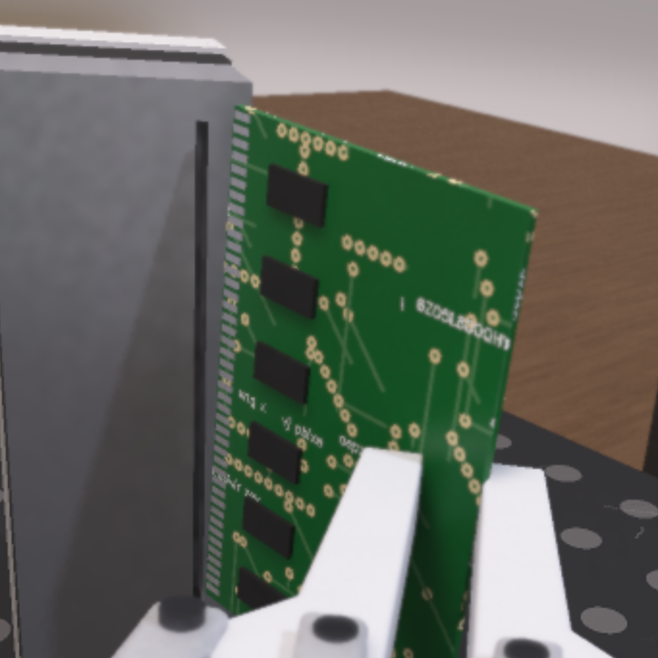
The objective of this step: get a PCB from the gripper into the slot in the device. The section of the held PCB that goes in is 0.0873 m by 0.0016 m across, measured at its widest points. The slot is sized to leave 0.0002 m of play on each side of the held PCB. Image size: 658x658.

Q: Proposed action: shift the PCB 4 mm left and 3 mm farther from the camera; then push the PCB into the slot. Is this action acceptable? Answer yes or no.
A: No. Swing the PCB's back end 24° left and 15° closer to the camera, pivoting on its leading end. Then make that move, and push it straight in.
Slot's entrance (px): (199, 384)
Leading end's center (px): (221, 371)
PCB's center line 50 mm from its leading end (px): (442, 497)
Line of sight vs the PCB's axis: 45°
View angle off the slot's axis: 24°
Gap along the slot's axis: 4 mm
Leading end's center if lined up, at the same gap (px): (204, 394)
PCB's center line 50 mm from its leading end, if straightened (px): (292, 515)
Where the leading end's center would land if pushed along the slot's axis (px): (216, 362)
